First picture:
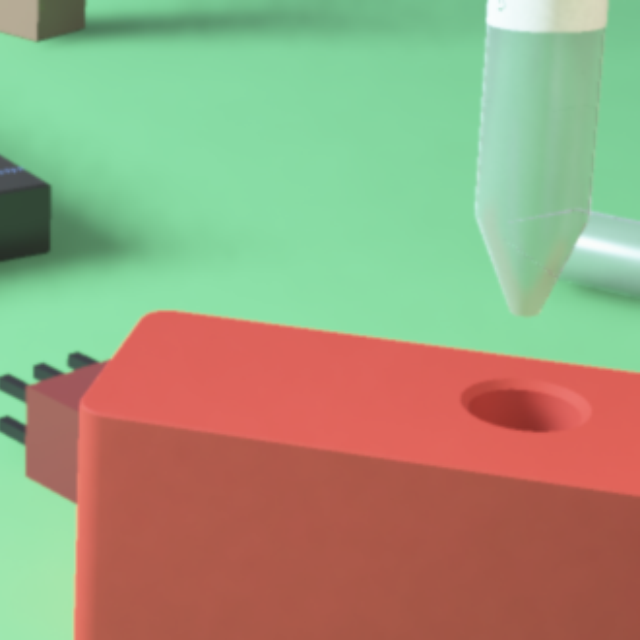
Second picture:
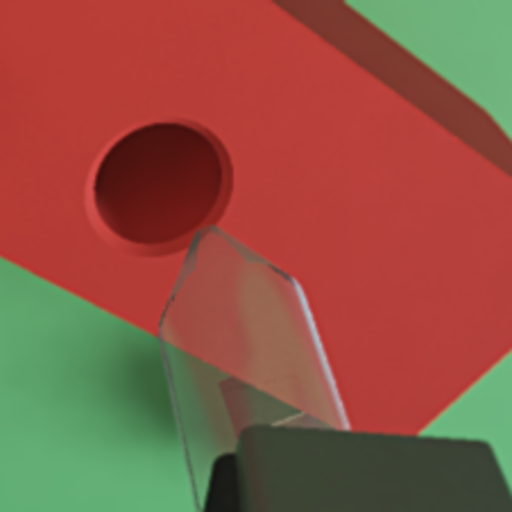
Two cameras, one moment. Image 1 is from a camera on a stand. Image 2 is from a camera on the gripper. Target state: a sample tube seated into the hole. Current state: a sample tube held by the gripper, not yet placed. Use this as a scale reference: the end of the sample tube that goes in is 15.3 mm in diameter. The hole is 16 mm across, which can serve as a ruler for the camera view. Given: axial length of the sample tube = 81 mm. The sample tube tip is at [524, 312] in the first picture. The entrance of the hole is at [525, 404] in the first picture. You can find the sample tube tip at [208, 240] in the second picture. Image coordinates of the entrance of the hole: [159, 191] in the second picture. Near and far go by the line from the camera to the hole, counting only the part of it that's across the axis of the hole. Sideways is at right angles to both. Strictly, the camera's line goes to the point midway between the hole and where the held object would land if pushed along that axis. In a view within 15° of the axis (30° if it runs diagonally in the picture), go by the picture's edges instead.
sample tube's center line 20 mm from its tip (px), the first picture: [535, 170]
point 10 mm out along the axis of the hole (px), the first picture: [533, 339]
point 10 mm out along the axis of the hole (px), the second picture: [172, 233]
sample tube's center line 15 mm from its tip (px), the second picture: [233, 331]
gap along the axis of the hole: 15.1 mm
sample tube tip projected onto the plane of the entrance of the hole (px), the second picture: [185, 174]
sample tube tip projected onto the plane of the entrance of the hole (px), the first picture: [512, 412]
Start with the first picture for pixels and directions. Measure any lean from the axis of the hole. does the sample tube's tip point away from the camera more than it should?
no
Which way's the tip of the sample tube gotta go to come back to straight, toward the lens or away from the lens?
Away
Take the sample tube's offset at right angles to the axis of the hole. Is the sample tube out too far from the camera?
No
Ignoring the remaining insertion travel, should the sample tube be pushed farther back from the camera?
Yes.
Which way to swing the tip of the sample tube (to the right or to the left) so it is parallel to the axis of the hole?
left
